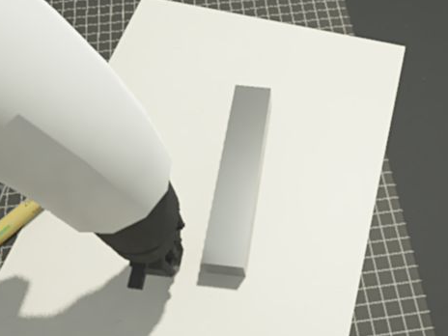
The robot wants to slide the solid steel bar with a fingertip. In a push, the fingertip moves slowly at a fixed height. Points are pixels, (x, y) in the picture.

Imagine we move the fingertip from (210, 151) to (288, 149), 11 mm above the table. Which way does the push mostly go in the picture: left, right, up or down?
right

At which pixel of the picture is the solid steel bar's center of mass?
(240, 175)

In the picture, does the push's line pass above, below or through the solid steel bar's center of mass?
Above it

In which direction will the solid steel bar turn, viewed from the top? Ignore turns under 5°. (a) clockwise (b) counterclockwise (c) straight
a
